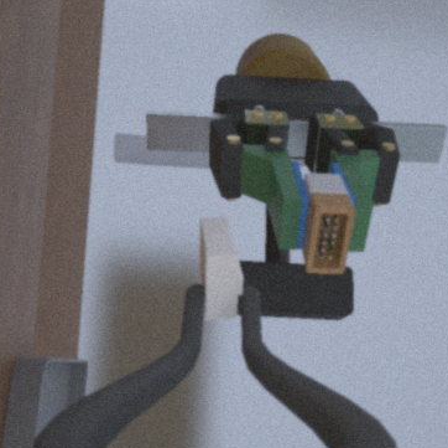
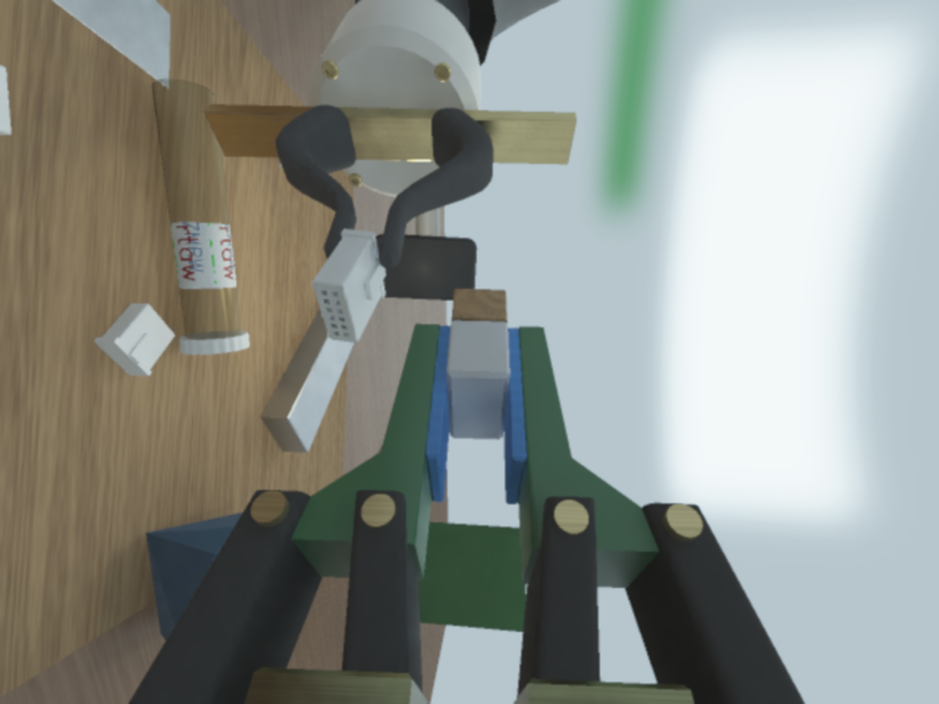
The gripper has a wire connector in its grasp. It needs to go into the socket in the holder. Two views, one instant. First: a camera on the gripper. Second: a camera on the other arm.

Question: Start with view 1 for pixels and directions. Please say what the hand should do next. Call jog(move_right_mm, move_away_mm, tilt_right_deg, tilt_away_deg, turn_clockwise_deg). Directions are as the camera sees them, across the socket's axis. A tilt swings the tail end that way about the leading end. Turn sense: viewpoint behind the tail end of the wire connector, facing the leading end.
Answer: jog(33.0, 4.5, -8, -1, 0)
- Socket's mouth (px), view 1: [330, 241]
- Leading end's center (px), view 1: [212, 244]
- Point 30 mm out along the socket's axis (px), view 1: [351, 309]
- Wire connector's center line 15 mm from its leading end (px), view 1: [219, 275]
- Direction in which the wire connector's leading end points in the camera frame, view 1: [-0.17, -0.51, 0.85]
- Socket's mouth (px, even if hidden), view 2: [479, 326]
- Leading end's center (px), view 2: [335, 314]
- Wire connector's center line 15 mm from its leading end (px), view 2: [358, 276]
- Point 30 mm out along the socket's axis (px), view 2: [481, 252]
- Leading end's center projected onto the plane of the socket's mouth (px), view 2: [334, 316]
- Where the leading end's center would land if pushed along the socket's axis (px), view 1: [213, 243]

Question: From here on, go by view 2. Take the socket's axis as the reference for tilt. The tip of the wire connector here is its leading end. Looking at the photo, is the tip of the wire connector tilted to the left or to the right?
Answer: To the left.

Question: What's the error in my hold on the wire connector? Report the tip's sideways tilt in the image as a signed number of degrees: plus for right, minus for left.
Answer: -8°
